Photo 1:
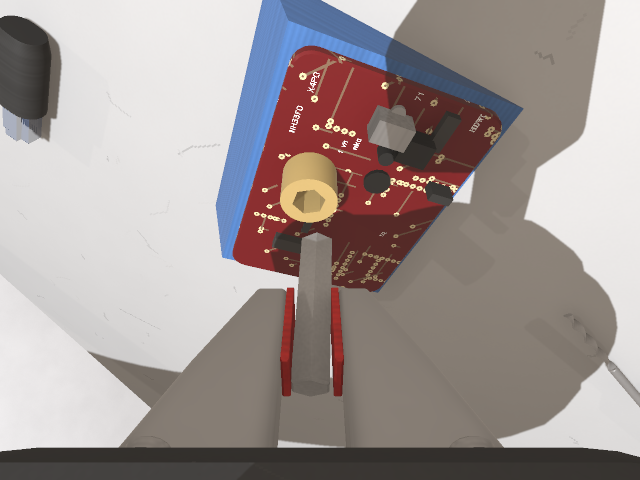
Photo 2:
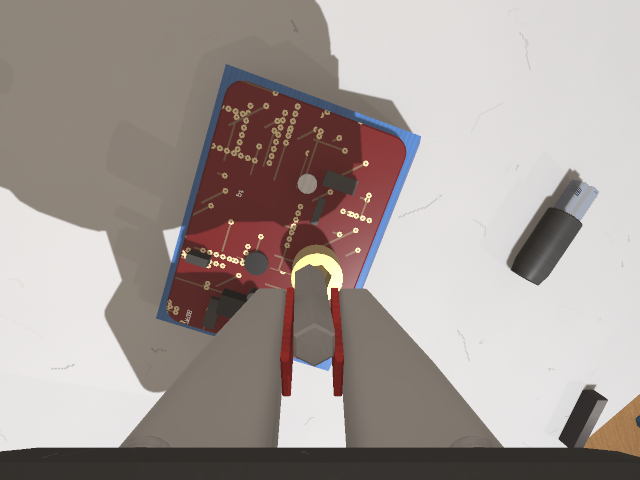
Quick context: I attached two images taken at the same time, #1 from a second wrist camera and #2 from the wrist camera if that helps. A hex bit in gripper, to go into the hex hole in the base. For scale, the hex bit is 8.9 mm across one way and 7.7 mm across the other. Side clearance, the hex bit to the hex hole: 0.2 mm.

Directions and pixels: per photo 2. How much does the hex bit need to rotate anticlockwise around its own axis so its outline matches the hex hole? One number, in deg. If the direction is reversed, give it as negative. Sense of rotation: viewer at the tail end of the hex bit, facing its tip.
-19
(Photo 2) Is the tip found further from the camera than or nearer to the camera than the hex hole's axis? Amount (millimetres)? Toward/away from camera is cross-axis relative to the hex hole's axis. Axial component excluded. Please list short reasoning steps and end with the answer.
Photo 2: tip at (309, 278), hex hole at (316, 278)
Photo 1: tip at (316, 242), hex hole at (308, 201)
Let g be the gap along the axis, d the offset away from photo 2's camera, and s the offset to the right in photo 2
s ≈ -2.2 mm
In photo 2 it looks -0.1 mm out along the axis: 0.31 g + 0.95 d + 0.03 s = -0.1
In photo 1 it looks 10.5 mm out along the axis: 0.67 g - 0.74 d + 0.06 s = 10.5
Solving: g = 11.6 mm, d = -3.8 mm
Final answer: nearer, 3.8 mm
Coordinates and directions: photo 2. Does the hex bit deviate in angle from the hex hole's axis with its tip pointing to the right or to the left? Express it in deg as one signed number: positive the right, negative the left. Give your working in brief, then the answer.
Tip at (309, 278)
30 mm back along its center line: (312, 324)
If it were straight, that would be at (309, 323)
The difference has a component of 3.0 px to the right
At about 4.88 px/mm, that's 3.0 / 4.88 = 0.6 mm
Its tail end leans asin(0.6 / 30) = 1° that way, so its tip points to the left
Final answer: -1
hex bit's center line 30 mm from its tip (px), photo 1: (312, 345)
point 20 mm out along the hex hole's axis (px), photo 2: (318, 302)
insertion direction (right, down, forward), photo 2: [-0.02, -0.25, 0.97]
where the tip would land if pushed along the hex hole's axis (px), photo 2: (309, 266)
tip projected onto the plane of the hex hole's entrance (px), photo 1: (317, 212)
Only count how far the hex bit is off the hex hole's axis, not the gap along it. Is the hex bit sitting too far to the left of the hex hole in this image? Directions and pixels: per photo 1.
No
